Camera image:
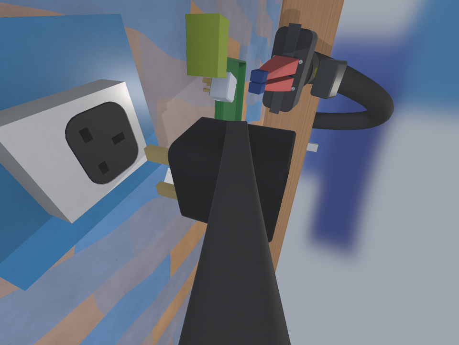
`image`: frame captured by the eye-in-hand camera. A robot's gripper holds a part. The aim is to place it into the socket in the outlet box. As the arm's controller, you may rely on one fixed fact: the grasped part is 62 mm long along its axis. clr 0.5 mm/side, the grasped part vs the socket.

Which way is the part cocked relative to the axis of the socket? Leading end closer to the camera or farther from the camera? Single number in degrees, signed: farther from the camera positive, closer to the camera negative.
-2
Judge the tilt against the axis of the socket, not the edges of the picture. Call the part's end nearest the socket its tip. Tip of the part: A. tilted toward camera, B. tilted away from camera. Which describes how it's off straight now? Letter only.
A
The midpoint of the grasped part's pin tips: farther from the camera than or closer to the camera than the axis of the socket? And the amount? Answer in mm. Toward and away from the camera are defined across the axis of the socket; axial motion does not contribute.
Closer, 3.1 mm
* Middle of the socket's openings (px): (109, 144)
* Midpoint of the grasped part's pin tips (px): (164, 160)
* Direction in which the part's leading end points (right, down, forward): [-0.94, -0.21, 0.26]
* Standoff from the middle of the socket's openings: 42.9 mm
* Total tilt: 2 degrees
